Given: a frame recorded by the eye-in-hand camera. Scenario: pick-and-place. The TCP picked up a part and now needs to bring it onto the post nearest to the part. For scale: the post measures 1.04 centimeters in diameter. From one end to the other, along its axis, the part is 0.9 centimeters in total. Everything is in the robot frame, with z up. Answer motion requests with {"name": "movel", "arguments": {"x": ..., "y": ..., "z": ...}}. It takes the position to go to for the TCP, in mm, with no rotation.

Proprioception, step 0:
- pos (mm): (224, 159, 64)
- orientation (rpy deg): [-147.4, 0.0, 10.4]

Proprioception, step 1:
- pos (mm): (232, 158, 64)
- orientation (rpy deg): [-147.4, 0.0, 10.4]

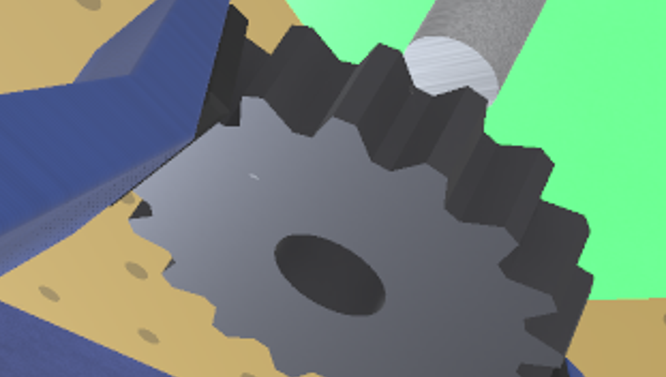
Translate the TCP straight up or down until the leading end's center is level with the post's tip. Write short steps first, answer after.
Now at (232, 158, 64)
Move by (0, 0, -18)
x: 232 + 0 = 232
y: 158 + 0 = 158
z: 64 - 18 = 46
Answer: {"name": "movel", "arguments": {"x": 232, "y": 158, "z": 46}}

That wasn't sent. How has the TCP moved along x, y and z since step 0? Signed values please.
(8, -1, 0)

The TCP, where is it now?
(232, 158, 64)
